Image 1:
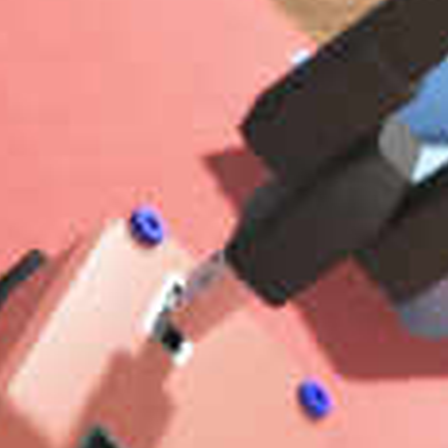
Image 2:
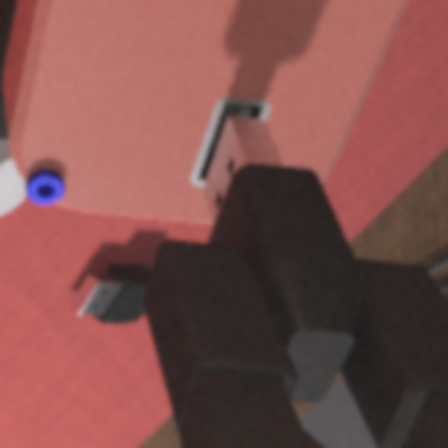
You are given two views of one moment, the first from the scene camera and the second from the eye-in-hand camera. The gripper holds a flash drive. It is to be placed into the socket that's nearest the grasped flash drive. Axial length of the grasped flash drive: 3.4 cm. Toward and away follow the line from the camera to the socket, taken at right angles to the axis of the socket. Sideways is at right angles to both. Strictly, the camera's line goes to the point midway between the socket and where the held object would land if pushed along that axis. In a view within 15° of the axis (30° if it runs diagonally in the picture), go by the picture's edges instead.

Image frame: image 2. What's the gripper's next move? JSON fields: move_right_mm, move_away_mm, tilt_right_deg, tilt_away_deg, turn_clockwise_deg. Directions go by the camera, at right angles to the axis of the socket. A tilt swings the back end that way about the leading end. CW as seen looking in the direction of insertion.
{"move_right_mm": 0.1, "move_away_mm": 0.0, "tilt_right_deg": 0, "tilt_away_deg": 0, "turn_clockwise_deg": 0}

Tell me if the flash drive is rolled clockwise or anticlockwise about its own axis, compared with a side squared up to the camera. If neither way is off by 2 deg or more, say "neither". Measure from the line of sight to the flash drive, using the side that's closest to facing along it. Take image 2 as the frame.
clockwise
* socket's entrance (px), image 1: (176, 317)
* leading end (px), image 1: (189, 308)
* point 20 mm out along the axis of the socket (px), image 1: (296, 225)
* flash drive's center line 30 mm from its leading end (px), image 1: (374, 166)
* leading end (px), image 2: (232, 155)
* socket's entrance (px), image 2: (229, 144)
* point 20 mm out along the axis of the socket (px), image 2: (269, 254)
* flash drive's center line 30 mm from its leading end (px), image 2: (298, 337)
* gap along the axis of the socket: 2 mm
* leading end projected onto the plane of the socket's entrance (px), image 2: (228, 144)
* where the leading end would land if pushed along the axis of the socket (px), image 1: (177, 317)
